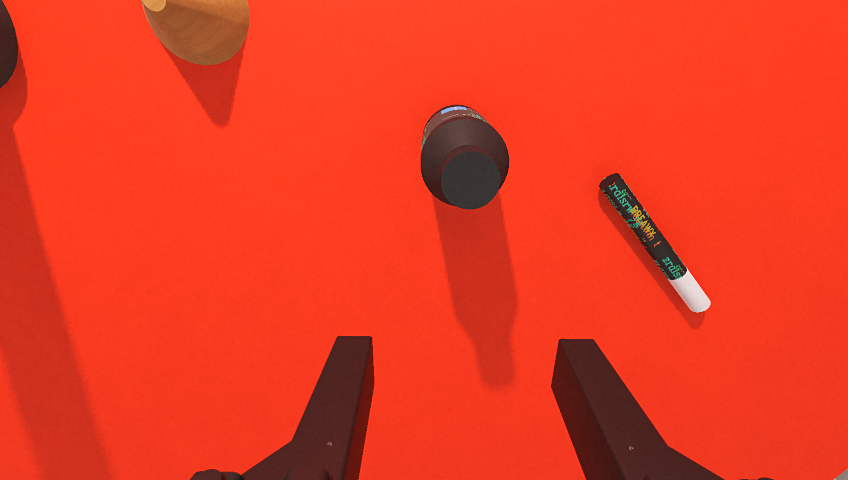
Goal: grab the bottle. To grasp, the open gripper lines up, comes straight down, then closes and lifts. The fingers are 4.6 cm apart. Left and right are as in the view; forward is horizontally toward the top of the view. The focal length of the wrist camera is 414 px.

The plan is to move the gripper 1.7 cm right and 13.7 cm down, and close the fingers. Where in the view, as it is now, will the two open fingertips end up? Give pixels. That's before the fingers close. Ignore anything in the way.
[433, 198] and [516, 199]

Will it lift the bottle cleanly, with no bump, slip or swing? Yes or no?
No

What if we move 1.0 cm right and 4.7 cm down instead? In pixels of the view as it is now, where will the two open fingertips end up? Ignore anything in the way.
[417, 275] and [546, 276]

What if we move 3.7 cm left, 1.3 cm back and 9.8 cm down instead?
[323, 248] and [418, 249]

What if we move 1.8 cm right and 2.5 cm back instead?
[441, 434] and [607, 437]
